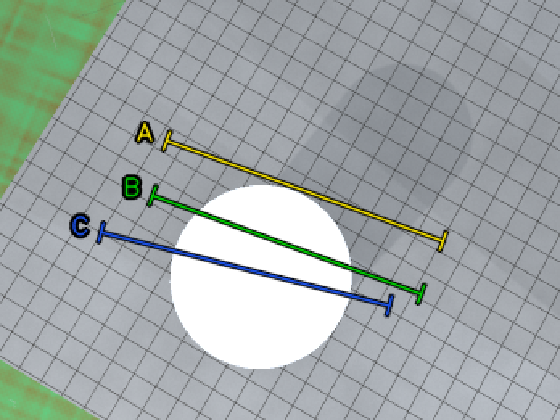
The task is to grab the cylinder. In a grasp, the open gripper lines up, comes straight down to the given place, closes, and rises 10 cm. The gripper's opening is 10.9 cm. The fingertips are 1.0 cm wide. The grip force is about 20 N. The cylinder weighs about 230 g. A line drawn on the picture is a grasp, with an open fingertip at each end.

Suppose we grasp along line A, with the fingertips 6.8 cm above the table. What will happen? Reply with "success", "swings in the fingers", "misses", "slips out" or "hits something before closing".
slips out
